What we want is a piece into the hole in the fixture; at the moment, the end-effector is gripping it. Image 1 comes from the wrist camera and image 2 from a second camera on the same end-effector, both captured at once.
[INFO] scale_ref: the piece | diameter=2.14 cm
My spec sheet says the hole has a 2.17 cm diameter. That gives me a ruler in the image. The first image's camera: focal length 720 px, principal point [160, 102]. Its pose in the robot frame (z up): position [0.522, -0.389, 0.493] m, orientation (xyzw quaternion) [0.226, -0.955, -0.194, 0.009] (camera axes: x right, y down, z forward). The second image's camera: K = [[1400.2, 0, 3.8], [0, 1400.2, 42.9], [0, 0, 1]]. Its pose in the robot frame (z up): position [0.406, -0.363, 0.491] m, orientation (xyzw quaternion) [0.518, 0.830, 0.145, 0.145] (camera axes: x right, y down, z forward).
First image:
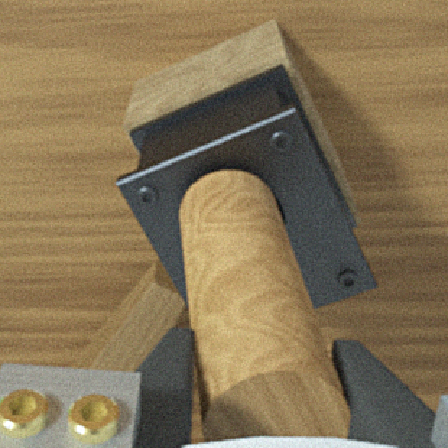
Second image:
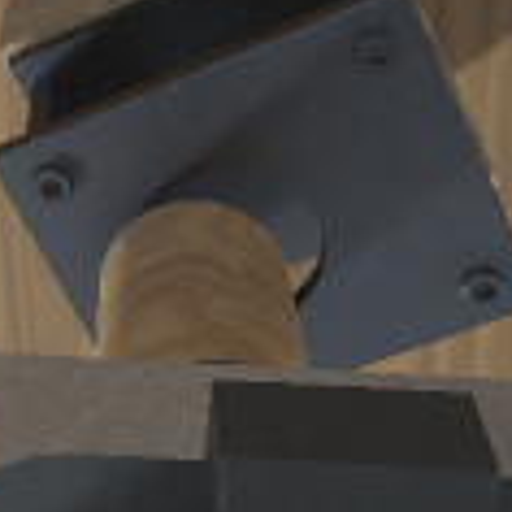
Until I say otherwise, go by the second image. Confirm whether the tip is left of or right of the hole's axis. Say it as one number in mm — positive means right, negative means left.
-4
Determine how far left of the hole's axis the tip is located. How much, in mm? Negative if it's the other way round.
4
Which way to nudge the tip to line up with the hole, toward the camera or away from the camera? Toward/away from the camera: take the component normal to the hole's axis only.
toward
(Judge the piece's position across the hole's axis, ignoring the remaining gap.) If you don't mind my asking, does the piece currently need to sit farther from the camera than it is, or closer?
closer
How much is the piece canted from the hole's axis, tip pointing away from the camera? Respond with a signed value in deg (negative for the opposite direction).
6
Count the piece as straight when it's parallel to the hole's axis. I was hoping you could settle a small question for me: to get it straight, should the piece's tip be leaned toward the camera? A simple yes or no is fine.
Yes
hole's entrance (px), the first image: [237, 221]
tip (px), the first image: [228, 213]
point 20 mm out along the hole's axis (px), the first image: [240, 273]
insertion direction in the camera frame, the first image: [0.07, -0.38, 0.92]
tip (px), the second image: [194, 286]
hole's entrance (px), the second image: [229, 253]
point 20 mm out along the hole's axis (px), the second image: [240, 357]
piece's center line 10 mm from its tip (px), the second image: [197, 329]
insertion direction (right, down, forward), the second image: [0.09, -0.39, 0.92]
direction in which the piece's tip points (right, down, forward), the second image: [0.09, -0.30, 0.95]
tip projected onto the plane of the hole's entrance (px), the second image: [193, 269]
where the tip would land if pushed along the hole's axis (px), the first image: [227, 205]
